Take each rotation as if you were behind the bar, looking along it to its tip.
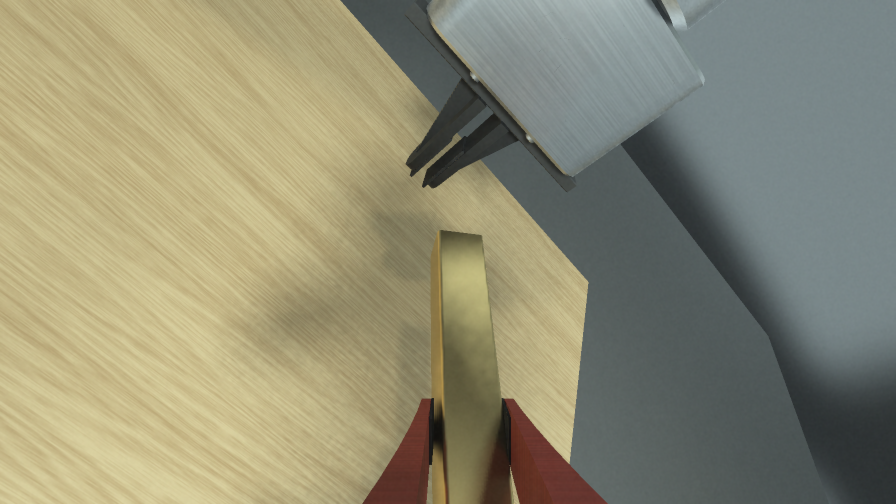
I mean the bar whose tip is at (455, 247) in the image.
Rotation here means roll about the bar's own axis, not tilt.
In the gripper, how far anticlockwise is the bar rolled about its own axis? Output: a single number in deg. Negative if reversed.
-12.1
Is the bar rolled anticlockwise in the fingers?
No
